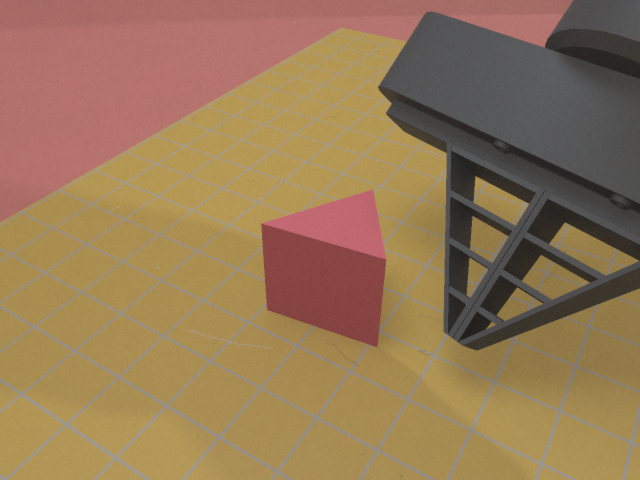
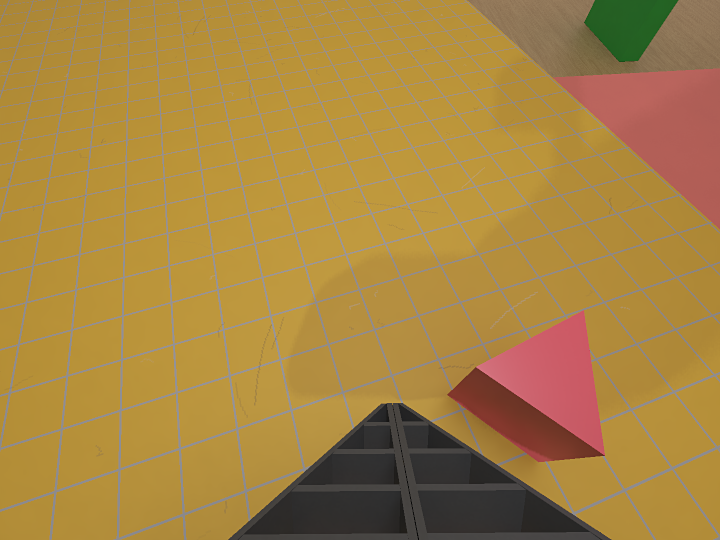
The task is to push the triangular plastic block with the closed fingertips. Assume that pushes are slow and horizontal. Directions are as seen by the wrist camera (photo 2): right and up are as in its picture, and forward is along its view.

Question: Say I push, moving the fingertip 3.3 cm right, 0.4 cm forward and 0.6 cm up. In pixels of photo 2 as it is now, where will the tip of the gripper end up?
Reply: (497, 396)

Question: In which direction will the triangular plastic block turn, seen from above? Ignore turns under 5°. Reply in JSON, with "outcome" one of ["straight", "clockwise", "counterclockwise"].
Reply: {"outcome": "clockwise"}
